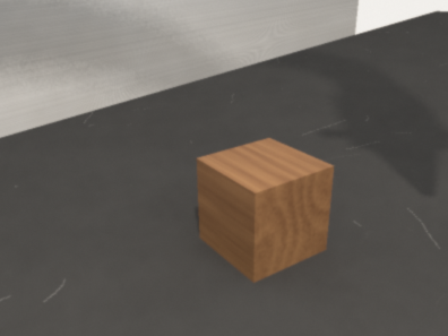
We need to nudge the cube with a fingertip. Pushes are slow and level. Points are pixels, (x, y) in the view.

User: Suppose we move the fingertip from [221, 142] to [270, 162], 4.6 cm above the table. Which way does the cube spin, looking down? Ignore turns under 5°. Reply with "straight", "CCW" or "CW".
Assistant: CW
